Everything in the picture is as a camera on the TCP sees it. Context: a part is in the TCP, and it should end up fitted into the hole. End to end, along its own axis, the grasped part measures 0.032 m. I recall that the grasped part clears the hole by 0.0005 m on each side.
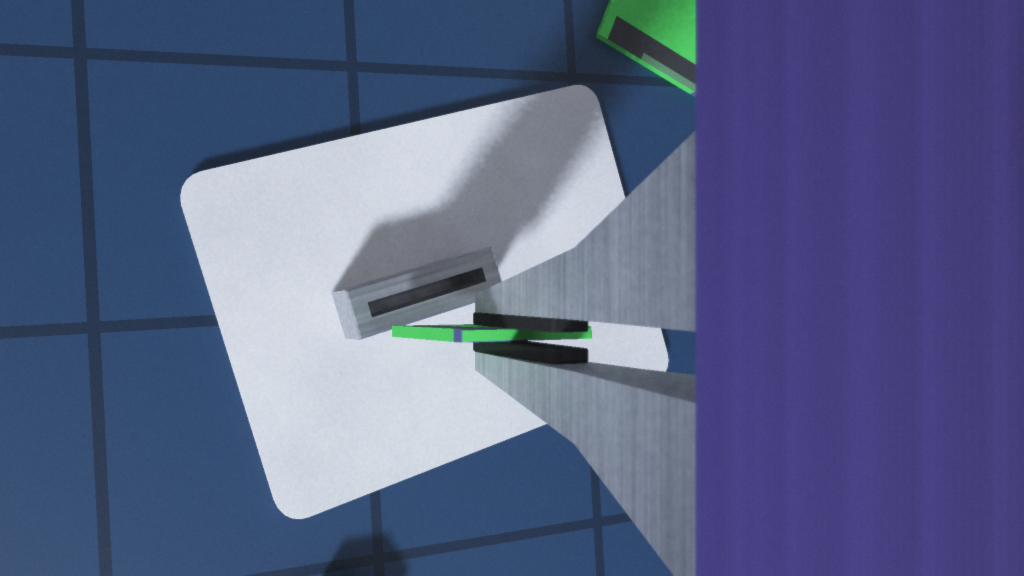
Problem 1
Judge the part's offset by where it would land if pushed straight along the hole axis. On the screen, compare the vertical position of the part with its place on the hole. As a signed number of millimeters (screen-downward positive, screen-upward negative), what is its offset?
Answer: +7.7 mm
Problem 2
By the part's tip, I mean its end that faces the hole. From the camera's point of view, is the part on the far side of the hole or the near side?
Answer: The far side
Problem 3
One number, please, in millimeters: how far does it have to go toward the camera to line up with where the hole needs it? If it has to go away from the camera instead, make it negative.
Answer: +2.0 mm
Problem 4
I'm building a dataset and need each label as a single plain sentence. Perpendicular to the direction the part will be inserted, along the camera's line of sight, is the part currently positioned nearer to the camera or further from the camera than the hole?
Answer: It is positioned further from the camera.
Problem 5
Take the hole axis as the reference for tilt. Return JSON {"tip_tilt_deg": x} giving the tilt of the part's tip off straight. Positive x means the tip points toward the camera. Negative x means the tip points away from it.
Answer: {"tip_tilt_deg": 5}
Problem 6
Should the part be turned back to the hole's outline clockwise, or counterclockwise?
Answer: counterclockwise
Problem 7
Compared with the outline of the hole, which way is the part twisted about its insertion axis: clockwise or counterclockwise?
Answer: It's twisted clockwise.
